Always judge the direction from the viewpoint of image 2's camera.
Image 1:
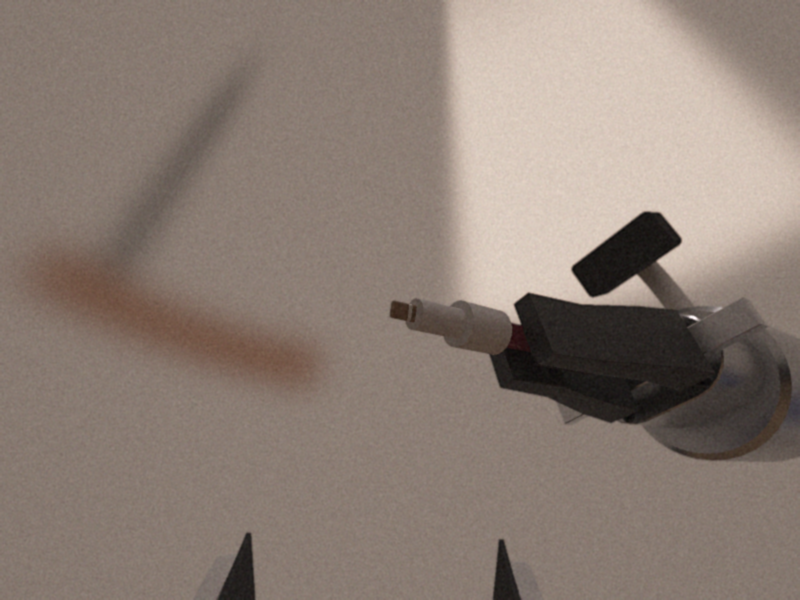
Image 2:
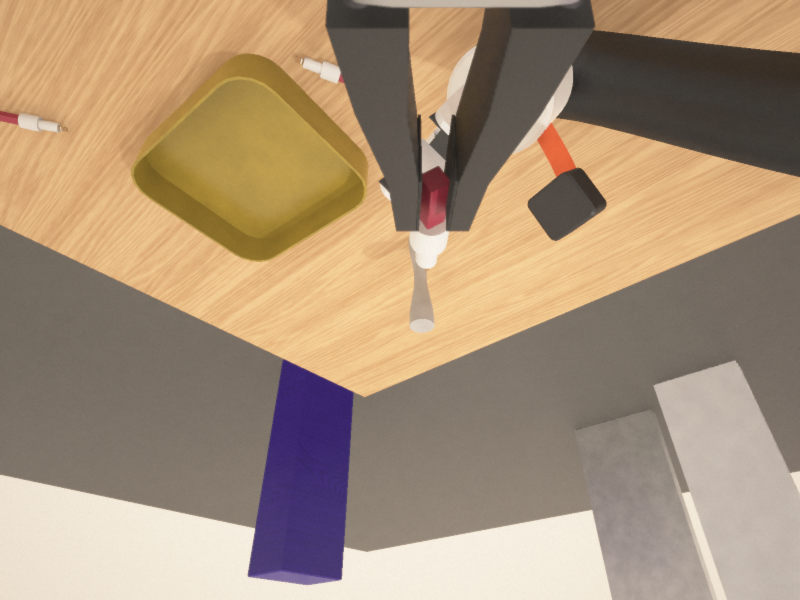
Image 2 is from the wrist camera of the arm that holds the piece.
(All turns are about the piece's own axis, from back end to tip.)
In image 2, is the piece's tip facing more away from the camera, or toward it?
Away

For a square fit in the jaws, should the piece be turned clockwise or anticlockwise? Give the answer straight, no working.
Clockwise
